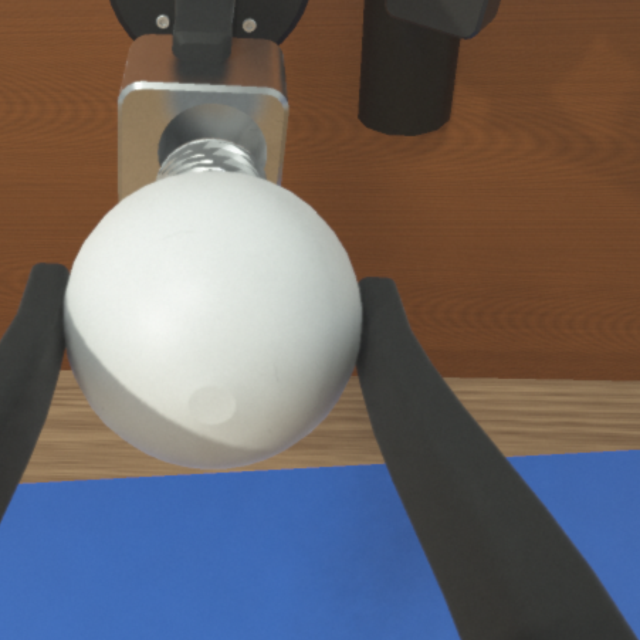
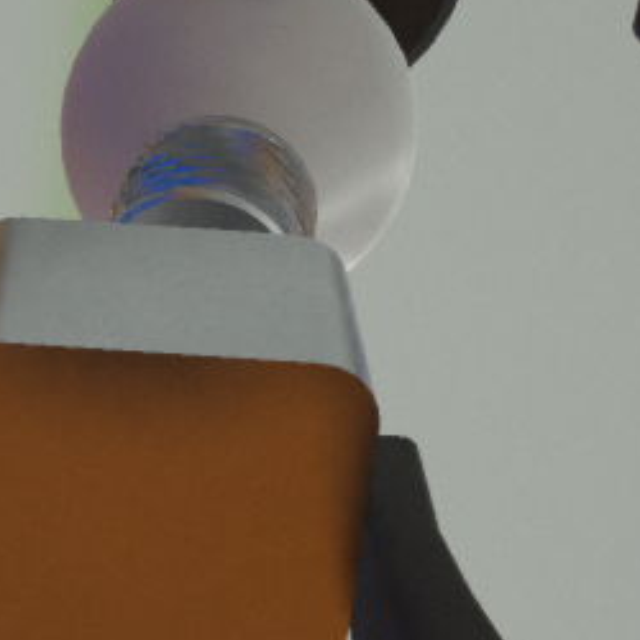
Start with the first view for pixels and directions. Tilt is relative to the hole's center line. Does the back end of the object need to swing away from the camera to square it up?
Yes
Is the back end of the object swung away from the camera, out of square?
No
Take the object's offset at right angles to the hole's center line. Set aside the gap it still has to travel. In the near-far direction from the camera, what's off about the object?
It's too near the camera.
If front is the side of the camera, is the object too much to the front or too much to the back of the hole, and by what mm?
Too much to the front, 3 mm.
